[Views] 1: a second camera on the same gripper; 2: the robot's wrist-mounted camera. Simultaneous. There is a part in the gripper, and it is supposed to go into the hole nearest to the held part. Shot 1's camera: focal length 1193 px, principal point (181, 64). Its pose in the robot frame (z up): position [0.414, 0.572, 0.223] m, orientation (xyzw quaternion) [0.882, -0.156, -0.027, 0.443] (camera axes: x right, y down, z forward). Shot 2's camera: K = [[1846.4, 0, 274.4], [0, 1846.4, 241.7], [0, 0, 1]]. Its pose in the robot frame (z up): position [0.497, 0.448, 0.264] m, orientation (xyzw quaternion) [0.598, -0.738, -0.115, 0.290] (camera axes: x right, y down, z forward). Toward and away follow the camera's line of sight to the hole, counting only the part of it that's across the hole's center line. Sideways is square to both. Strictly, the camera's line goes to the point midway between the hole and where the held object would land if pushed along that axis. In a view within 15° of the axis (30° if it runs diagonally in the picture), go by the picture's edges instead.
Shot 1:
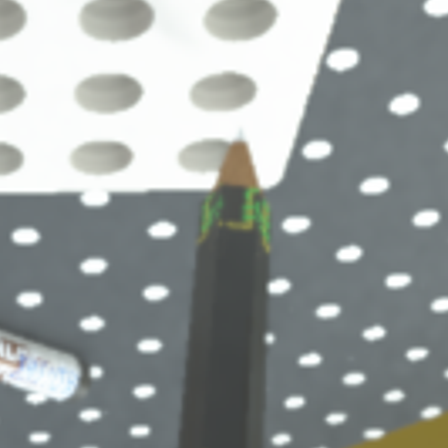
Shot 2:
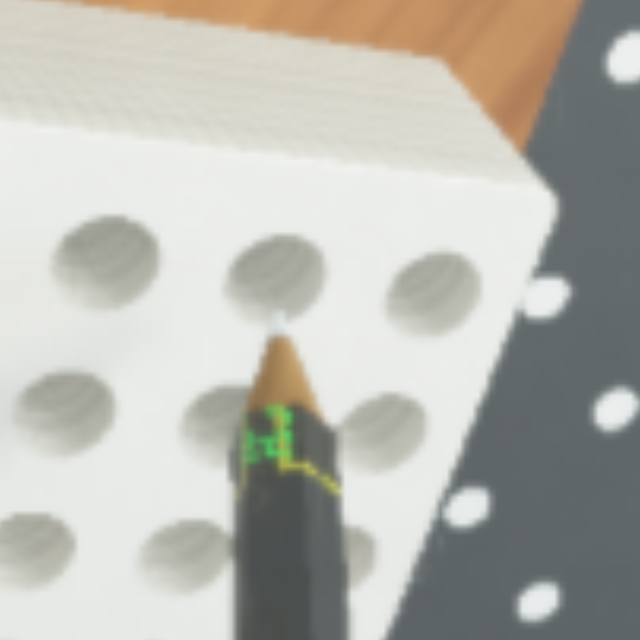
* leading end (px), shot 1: (240, 128)
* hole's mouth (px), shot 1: (223, 92)
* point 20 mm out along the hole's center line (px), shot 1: (237, 196)
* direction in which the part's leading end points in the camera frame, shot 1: [0.08, -0.62, 0.78]
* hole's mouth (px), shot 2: (275, 281)
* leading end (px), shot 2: (278, 316)
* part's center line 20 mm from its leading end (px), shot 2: (284, 458)
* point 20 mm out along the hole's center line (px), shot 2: (334, 389)
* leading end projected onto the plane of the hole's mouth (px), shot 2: (253, 268)
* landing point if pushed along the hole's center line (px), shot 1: (234, 81)
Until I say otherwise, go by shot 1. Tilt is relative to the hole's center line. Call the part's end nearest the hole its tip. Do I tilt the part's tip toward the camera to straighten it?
Yes.
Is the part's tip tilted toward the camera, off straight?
No.
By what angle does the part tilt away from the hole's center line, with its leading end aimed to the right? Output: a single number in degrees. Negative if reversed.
8
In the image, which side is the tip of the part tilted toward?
Right
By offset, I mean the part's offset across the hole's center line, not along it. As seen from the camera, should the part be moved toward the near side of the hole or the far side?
far
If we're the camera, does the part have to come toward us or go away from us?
away from us
